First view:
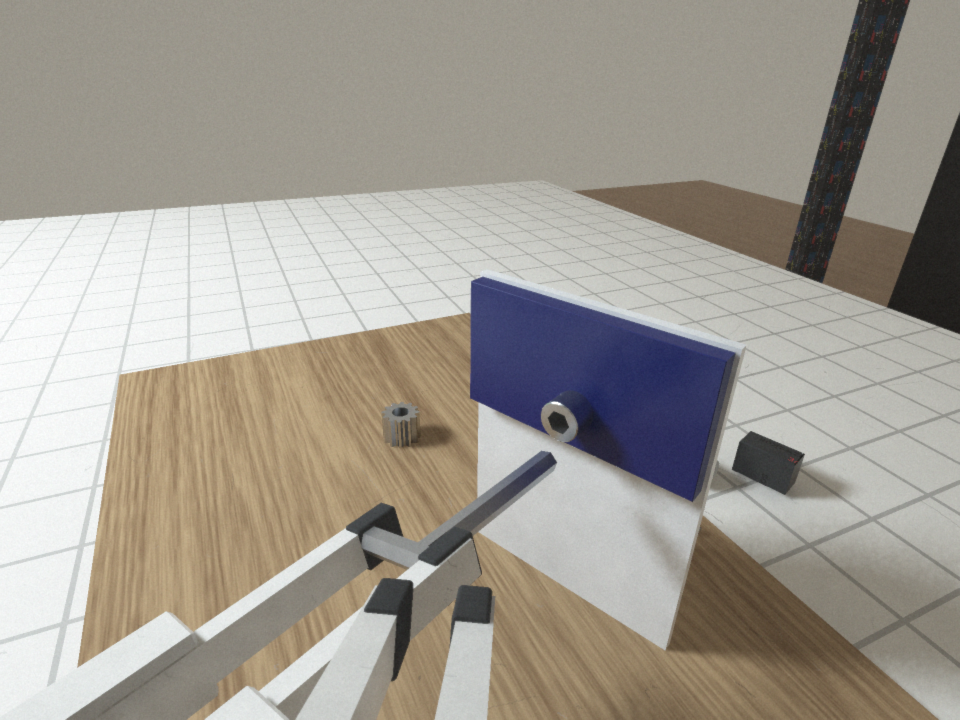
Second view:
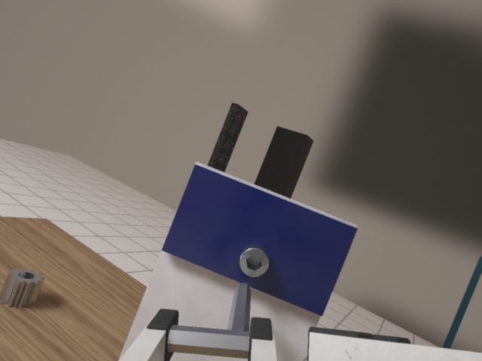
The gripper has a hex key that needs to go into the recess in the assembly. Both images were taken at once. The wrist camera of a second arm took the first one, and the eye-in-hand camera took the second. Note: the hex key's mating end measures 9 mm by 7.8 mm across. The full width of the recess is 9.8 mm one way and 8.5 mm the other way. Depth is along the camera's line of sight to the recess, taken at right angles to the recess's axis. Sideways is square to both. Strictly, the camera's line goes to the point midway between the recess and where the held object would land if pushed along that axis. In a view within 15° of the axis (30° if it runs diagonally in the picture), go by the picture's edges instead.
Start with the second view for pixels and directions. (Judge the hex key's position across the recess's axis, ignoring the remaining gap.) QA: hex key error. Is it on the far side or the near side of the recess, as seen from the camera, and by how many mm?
Far side, 14.9 mm

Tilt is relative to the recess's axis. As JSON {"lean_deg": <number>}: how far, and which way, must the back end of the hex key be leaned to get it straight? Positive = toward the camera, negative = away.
{"lean_deg": -2.2}

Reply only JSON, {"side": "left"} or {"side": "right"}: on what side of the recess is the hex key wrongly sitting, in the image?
{"side": "left"}

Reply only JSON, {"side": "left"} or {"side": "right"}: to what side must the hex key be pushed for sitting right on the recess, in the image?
{"side": "right"}

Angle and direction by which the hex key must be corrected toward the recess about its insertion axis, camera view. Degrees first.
17.6° clockwise

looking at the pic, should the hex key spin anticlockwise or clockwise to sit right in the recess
clockwise
